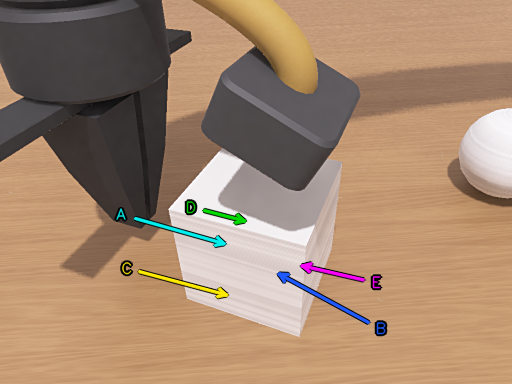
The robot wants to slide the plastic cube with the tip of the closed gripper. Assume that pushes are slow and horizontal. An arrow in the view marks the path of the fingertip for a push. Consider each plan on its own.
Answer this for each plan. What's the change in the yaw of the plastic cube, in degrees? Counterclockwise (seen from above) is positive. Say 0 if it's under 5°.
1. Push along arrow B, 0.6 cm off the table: 0
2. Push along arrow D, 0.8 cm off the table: -9
